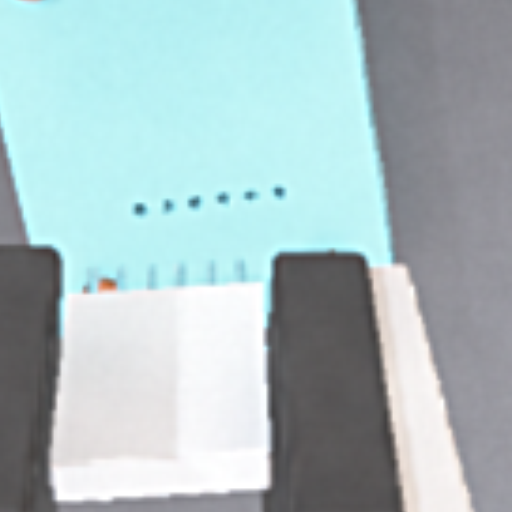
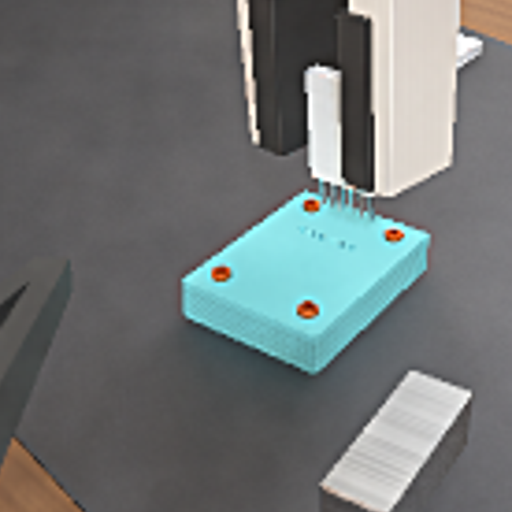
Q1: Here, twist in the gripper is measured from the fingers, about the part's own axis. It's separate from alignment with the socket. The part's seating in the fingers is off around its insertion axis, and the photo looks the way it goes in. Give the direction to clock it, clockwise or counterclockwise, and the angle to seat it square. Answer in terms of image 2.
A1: clockwise, 5°

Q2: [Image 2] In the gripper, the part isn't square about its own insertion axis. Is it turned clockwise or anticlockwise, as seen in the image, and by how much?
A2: anticlockwise, 5°

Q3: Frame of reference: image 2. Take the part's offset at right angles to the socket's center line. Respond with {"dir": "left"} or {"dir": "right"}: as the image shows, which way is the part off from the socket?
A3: {"dir": "right"}

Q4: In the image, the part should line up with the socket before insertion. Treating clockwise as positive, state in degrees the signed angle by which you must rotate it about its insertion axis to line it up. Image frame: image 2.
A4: -6°

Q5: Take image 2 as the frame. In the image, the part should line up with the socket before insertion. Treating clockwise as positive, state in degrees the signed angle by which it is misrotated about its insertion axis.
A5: +6°
